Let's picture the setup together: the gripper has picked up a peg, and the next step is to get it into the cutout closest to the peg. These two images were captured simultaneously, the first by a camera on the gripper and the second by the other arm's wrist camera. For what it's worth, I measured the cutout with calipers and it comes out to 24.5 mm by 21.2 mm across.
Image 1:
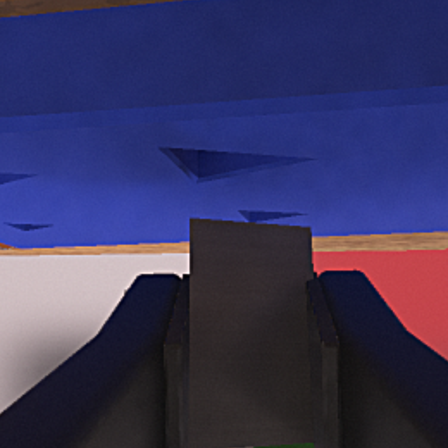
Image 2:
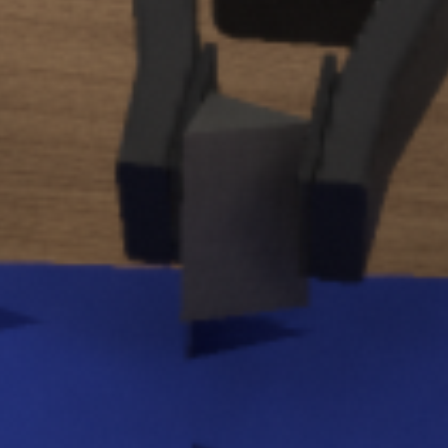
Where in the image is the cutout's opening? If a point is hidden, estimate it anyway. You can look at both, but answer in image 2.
[230, 327]
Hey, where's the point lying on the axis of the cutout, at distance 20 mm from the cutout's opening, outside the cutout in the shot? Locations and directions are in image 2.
[234, 222]
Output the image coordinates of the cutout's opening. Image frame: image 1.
[223, 164]
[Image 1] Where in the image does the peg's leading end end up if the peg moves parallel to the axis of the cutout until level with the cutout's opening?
[232, 174]
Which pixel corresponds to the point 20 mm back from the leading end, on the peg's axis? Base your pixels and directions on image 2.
[235, 187]
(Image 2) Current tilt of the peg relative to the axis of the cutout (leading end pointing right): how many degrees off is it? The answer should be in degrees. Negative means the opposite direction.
0
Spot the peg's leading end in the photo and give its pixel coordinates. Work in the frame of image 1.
[233, 228]
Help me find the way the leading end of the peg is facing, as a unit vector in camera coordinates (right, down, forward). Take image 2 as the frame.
[-0.04, 0.91, 0.42]
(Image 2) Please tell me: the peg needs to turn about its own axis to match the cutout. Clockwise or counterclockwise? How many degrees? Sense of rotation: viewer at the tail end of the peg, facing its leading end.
9 degrees counterclockwise
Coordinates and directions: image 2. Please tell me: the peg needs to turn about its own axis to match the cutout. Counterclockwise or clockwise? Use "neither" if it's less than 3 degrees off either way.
Counterclockwise
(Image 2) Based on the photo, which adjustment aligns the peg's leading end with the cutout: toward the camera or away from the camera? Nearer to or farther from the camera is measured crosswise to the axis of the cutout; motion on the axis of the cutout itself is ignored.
Away
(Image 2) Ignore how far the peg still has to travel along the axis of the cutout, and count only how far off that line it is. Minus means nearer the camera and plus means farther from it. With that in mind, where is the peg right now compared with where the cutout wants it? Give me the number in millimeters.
-7.8 mm
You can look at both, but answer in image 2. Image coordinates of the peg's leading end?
[231, 298]
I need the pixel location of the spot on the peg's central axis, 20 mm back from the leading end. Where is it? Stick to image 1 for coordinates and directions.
[235, 355]
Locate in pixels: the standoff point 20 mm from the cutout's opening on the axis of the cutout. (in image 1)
[225, 291]
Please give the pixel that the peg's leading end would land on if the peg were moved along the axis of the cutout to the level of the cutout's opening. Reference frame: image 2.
[229, 347]
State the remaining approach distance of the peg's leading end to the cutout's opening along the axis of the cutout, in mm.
9.2 mm
